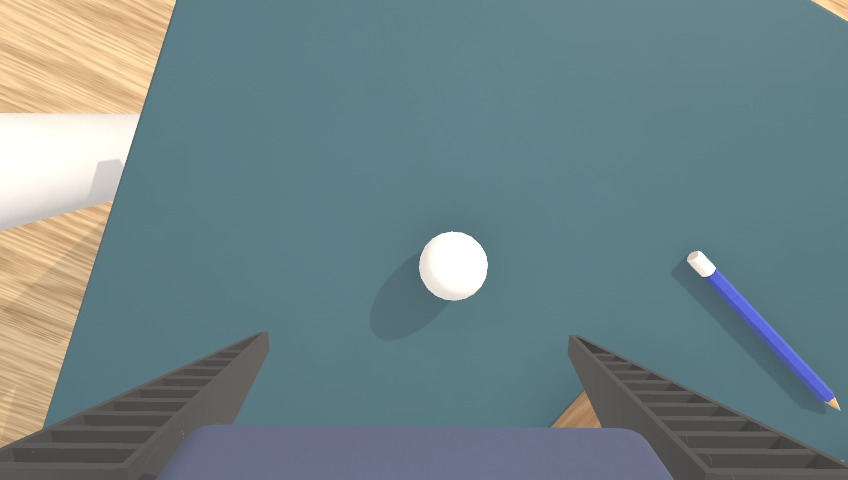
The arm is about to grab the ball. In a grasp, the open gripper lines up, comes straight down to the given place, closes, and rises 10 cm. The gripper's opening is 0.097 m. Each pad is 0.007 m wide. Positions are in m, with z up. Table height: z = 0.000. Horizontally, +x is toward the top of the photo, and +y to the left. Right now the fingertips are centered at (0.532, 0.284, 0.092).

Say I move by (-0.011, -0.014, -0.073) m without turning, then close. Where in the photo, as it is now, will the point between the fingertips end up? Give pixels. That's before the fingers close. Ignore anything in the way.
(450, 295)

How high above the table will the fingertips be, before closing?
0.019 m

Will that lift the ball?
No.

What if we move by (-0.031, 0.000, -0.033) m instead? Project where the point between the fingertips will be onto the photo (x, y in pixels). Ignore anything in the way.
(419, 376)

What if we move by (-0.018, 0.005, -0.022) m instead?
(406, 360)

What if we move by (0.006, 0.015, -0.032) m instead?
(381, 289)

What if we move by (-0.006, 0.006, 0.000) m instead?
(400, 360)
